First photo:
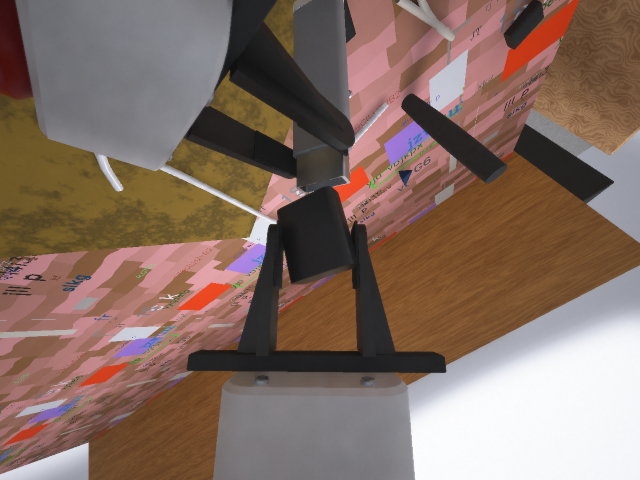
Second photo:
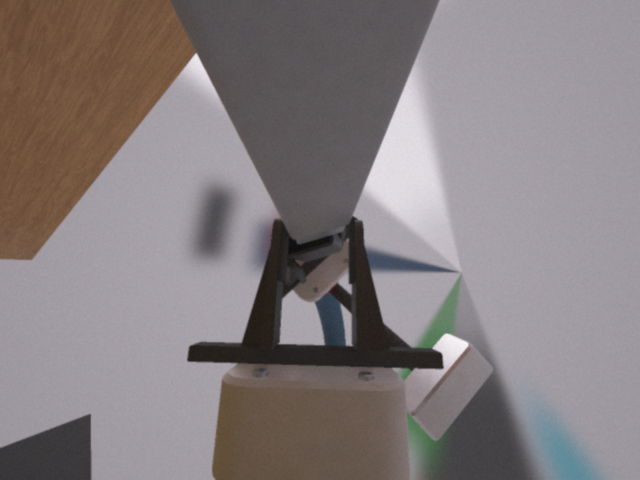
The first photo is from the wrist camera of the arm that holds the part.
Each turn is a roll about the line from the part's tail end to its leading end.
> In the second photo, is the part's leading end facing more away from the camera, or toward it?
toward
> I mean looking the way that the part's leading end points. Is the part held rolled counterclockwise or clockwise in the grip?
counterclockwise
